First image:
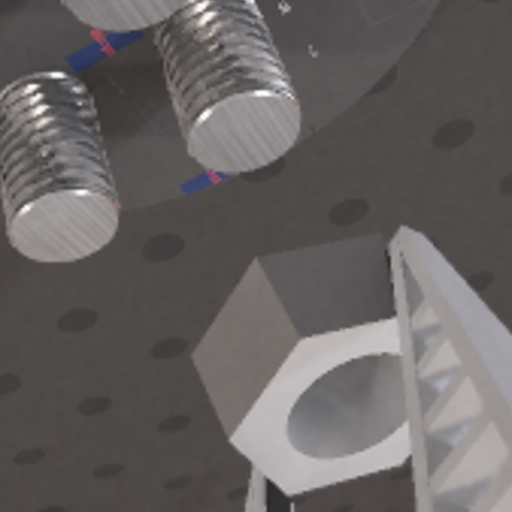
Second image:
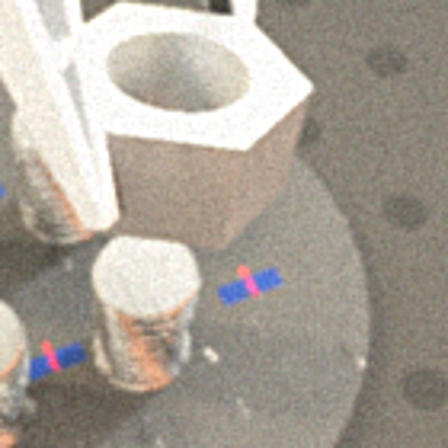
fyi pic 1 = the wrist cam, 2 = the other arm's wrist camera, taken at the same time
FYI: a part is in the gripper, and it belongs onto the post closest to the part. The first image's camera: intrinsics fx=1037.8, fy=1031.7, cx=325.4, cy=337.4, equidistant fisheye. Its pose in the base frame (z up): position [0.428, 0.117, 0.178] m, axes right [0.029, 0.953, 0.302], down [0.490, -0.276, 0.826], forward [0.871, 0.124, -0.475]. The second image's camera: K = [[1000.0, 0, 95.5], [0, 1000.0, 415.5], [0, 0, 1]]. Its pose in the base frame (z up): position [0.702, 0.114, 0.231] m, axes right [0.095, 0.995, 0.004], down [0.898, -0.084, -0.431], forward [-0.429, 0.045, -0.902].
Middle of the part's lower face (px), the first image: [310, 327]
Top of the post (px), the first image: [246, 135]
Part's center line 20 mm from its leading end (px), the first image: [355, 406]
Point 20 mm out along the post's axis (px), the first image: [274, 213]
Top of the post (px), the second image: [146, 271]
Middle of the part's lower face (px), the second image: [161, 172]
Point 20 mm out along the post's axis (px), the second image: [151, 216]
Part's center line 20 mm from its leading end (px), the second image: [177, 72]
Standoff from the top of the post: 41.6 mm
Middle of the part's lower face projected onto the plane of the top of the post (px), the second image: [149, 296]
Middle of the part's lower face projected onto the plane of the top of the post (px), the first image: [249, 157]
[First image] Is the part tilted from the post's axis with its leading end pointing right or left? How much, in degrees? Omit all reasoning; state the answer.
Left, 7°
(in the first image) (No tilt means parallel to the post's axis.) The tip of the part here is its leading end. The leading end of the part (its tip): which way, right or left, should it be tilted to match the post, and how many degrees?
Right, 7°
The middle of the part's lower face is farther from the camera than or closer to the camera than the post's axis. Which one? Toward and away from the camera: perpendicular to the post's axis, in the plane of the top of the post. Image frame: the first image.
Farther
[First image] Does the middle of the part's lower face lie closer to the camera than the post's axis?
No
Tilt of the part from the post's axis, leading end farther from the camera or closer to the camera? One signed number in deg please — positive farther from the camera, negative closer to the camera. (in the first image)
12
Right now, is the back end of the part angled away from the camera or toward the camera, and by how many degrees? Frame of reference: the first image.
Toward the camera, 12 degrees
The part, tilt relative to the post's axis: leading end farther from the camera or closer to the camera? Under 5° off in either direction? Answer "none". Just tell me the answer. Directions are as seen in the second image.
Closer
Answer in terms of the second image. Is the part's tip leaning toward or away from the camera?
It's leaning toward the camera.
